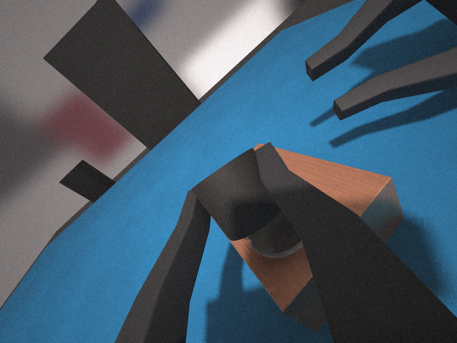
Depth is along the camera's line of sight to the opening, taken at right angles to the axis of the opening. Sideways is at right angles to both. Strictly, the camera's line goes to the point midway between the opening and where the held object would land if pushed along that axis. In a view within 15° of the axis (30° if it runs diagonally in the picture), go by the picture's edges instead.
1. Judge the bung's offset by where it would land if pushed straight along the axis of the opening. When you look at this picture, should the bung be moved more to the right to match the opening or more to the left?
right
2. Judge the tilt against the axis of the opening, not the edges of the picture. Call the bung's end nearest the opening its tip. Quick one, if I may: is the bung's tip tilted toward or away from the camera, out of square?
Toward
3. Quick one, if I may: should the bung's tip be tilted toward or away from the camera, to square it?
Away
